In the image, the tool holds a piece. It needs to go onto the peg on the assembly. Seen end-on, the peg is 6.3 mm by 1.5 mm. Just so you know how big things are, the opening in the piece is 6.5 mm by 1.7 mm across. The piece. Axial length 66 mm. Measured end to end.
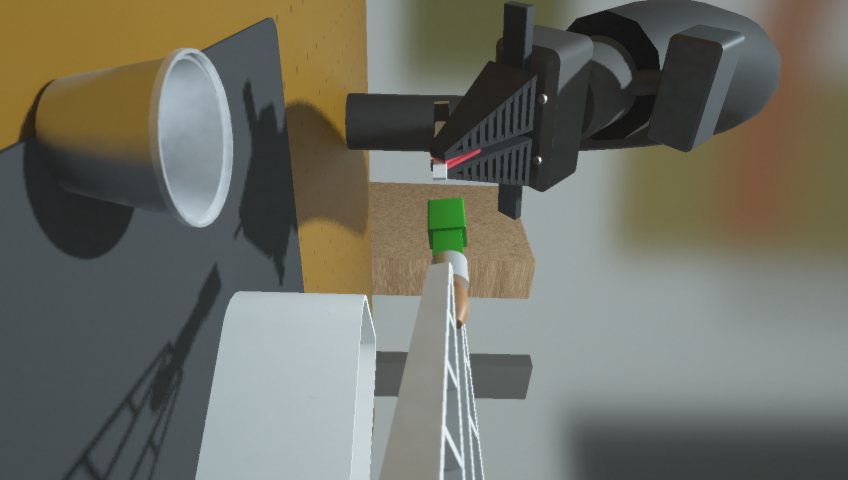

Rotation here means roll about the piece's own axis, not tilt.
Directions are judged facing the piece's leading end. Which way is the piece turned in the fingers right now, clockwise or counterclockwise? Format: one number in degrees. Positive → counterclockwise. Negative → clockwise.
10
